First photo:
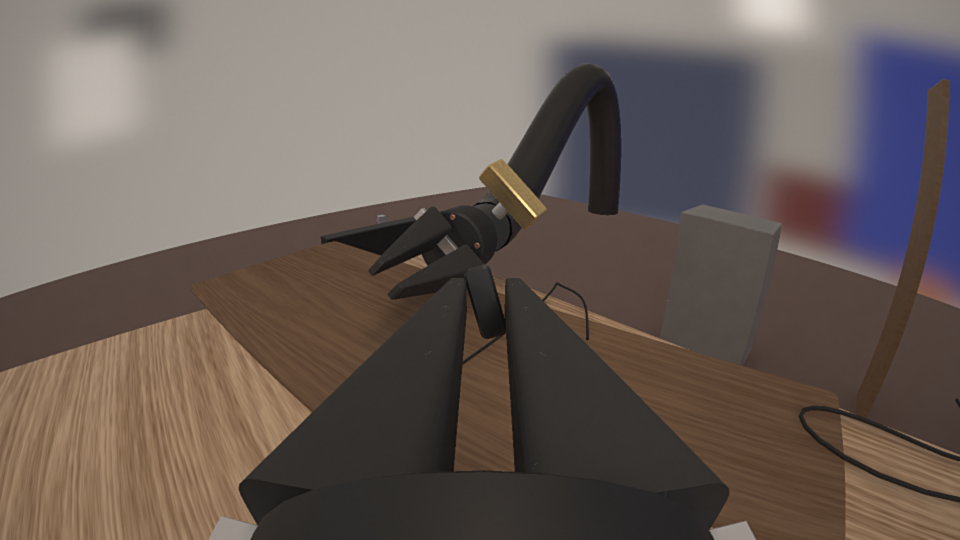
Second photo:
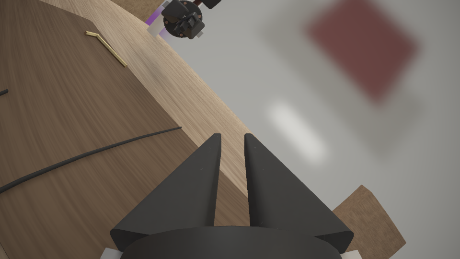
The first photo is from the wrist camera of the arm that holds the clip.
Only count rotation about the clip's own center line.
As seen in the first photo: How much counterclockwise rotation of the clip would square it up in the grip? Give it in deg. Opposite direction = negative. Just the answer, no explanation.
-16
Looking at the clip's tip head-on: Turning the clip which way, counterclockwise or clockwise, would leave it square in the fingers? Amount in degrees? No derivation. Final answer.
16° counterclockwise
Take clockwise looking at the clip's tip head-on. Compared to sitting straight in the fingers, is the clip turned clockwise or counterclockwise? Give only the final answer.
clockwise
